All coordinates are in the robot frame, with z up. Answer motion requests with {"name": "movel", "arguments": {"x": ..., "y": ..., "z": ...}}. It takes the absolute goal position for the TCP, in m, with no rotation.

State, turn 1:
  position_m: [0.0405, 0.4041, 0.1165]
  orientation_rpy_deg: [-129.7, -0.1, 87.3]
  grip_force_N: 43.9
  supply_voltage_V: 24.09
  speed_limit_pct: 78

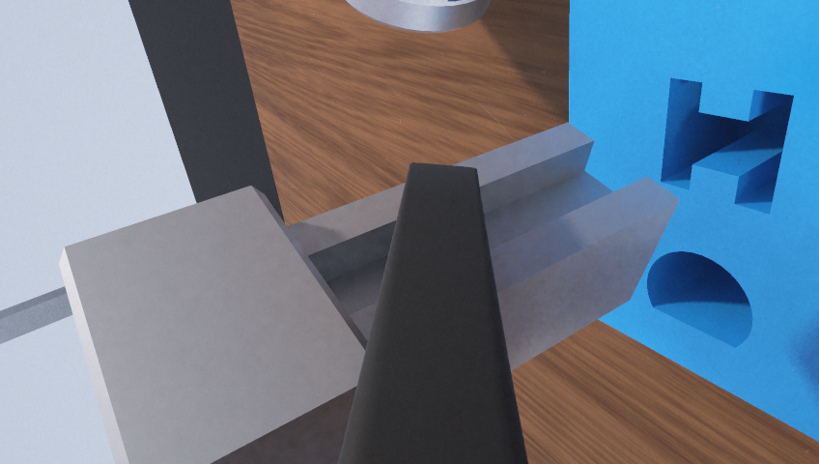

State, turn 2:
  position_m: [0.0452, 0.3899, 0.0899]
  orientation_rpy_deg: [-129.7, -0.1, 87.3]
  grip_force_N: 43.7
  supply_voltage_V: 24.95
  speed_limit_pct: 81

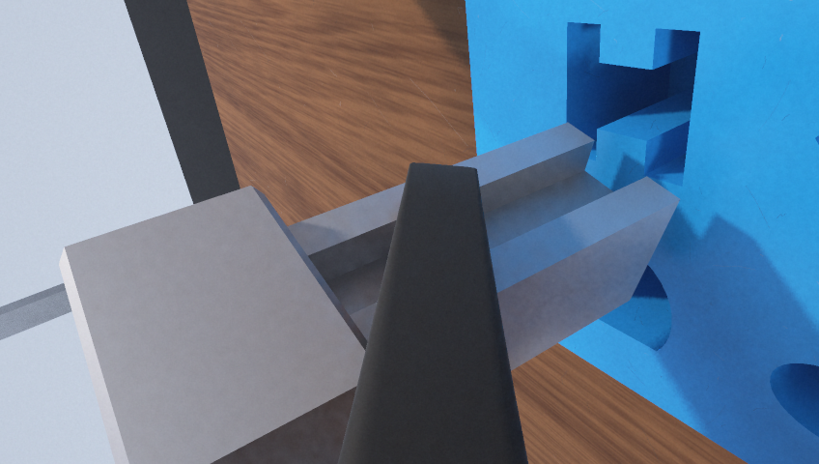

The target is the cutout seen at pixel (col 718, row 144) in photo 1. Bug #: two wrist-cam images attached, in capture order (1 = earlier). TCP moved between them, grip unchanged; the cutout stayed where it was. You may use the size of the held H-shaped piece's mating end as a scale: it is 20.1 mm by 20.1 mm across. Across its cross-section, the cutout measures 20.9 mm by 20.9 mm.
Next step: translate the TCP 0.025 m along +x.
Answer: {"name": "movel", "arguments": {"x": 0.0702, "y": 0.3899, "z": 0.0899}}
